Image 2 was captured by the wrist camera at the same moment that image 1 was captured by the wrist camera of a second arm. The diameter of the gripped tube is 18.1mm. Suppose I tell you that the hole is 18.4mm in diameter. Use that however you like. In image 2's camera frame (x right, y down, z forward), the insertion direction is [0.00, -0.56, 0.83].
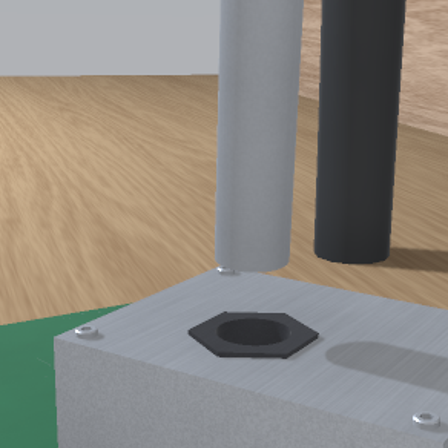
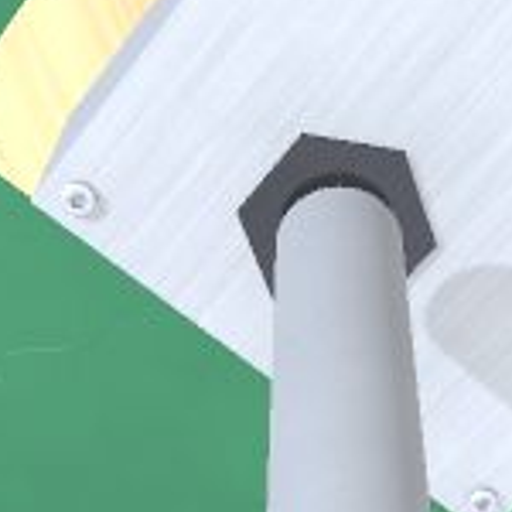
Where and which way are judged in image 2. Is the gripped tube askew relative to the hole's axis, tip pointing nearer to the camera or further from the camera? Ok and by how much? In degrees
6 deg nearer
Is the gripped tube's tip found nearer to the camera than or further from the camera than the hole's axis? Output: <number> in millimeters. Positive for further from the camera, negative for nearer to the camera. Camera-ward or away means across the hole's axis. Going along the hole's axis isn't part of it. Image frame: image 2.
-4.5
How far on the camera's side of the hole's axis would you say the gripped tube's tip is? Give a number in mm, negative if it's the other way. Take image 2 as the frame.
4.5
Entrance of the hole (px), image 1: (253, 331)
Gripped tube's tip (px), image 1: (251, 258)
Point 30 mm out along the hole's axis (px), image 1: (256, 210)
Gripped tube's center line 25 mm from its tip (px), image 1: (255, 157)
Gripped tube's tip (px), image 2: (339, 245)
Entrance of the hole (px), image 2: (337, 229)
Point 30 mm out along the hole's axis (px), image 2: (340, 311)
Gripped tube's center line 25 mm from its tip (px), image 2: (342, 337)
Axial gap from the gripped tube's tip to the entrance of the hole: 17.2 mm
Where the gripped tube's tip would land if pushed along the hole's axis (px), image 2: (337, 202)
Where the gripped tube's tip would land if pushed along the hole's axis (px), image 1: (250, 325)
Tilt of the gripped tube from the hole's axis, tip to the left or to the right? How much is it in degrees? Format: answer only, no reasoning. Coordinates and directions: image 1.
1 deg left
